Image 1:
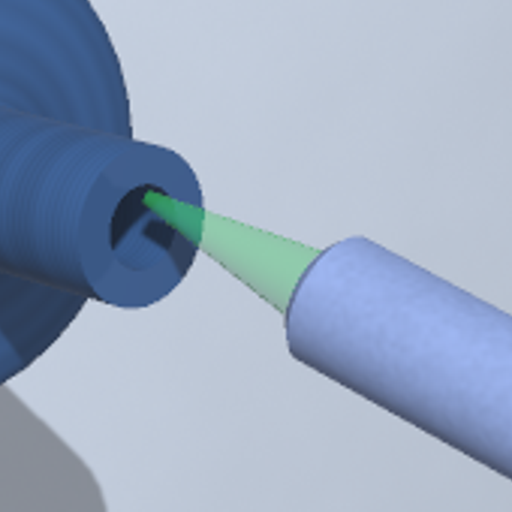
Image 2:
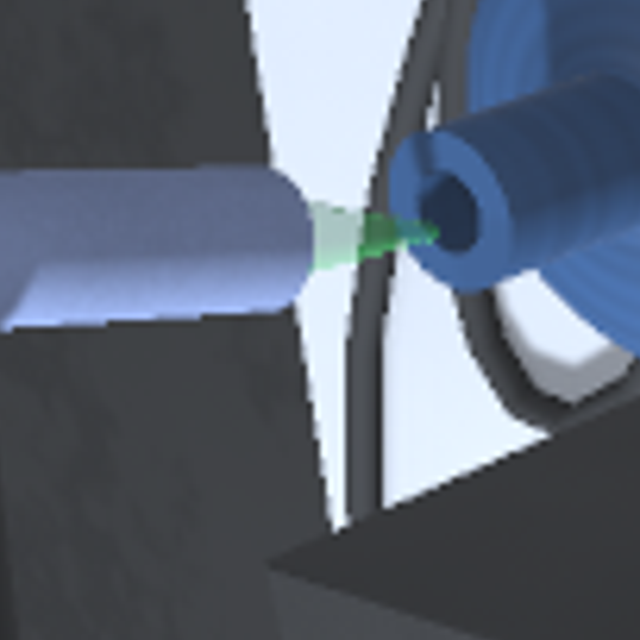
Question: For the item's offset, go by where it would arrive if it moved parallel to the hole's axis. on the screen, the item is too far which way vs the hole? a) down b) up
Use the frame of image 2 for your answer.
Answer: a
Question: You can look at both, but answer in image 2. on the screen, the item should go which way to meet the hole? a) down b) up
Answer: b
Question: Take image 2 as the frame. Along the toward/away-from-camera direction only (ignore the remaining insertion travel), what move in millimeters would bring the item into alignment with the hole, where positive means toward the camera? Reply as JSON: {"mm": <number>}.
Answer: {"mm": 2.1}
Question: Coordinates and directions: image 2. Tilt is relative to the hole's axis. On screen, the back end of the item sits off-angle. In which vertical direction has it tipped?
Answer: Up
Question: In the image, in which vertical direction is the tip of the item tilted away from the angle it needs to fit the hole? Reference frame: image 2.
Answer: Down
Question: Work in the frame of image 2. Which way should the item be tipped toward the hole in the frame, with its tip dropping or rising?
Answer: rising
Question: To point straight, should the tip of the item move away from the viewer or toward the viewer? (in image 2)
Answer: toward
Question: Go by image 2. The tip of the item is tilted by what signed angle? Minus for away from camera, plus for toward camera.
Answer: -10°
